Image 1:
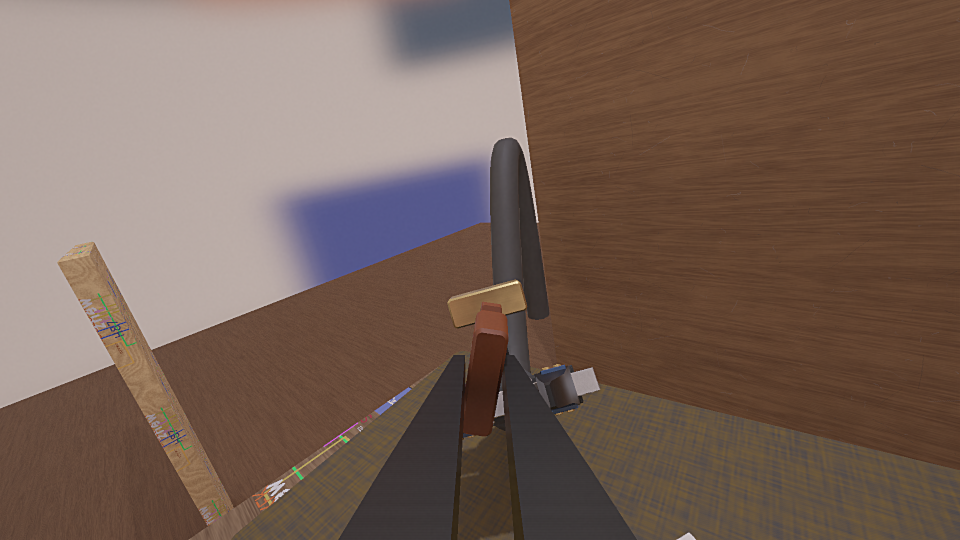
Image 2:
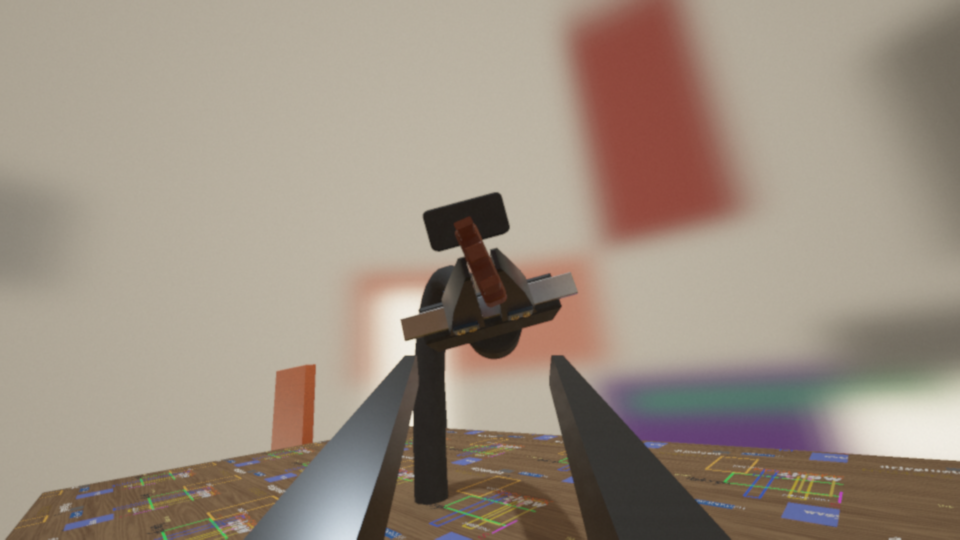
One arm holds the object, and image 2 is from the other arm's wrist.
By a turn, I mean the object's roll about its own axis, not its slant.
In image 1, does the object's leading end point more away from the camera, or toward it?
Away
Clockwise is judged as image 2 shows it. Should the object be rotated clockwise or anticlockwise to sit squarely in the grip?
Clockwise
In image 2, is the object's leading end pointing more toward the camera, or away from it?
Toward
